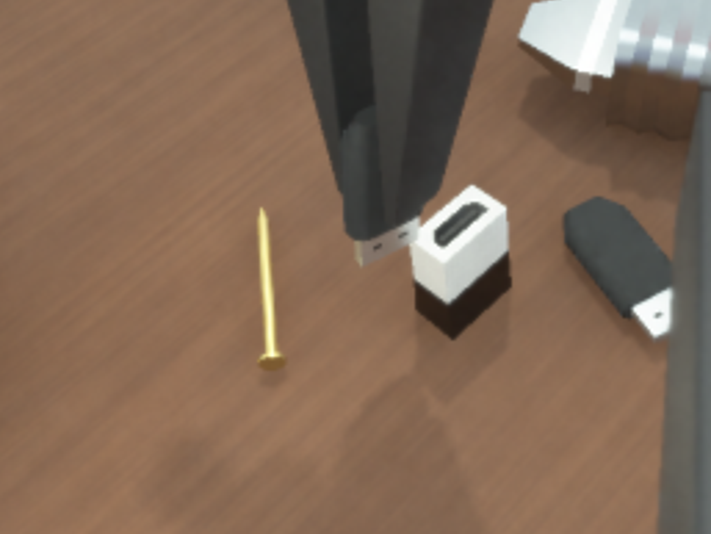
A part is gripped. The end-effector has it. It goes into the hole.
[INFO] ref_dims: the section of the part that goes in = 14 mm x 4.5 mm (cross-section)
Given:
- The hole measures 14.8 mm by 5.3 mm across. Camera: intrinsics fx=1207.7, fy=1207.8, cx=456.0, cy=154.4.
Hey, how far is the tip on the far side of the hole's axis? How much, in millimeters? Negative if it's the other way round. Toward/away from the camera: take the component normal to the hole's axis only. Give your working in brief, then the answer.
Tip at [385, 247], hole at [458, 222]
Gap along the axis ≈ 1.7 mm
Pushed straight in, it lands at [385, 252]
Its miss has a component of 19.7 px towards the camera
Scale that way ≈ 3.64 px/mm
Offset = 19.7 / 3.64 = 5.4 mm
=> -5.4
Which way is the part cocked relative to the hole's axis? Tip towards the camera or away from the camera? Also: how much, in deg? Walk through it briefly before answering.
If it were straight, the part would be seen about 38° from end-on
It's seen about 41° from end-on
Its tail end leans 41 - 38 = 3° away from the camera, so its tip points towards the camera
=> towards, 3 degrees
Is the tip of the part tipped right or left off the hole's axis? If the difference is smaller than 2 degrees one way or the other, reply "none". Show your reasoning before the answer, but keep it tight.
Tip at [385, 247]
10 mm back along its center line: [384, 215]
If it were straight, that would be at [380, 217]
The difference has a component of 4.4 px right
At about 4.85 px/mm, that's 4.4 / 4.85 = 0.9 mm
Its tail end leans asin(0.9 / 10) = 5° that way, so its tip points left
=> left
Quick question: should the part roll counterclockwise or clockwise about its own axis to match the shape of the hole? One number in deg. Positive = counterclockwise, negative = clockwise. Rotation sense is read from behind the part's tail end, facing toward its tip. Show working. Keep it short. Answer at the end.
Across its tip, its midline runs from [356, 261] to [412, 234]
Matched to the hole, that would run from [360, 265] to [408, 229]
So it's rolled about 12° clockwise
=> 12
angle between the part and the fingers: 0 degrees
